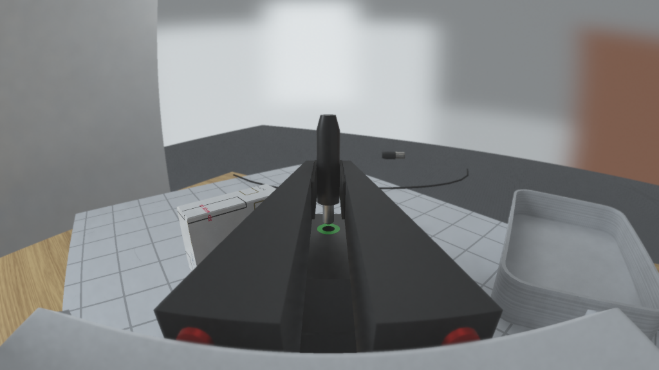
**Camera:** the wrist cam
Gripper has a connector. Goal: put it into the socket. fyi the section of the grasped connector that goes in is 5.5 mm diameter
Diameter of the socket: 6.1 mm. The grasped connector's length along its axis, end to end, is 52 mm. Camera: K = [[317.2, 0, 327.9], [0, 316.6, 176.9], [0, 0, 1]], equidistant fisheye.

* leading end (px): [328, 222]
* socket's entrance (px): [328, 228]
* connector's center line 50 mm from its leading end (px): [328, 118]
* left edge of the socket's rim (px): [322, 228]
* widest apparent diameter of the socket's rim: 12 px
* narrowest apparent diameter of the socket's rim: 6 px
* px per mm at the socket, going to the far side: 0.9
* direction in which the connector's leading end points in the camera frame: [0.00, 0.96, 0.27]
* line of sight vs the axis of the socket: 63°
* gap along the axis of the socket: 3 mm
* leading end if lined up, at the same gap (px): [328, 223]
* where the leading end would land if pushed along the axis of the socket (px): [328, 228]
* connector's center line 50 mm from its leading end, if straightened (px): [328, 119]
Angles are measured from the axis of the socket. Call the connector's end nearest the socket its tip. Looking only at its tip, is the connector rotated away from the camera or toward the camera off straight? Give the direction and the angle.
Toward the camera, 3°
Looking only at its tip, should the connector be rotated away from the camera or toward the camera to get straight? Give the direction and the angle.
Away from the camera, 3°
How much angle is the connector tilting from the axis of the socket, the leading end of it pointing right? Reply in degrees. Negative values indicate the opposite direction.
0
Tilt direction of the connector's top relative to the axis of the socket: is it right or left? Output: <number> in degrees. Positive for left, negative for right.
0
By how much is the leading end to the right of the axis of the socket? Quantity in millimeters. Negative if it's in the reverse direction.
0
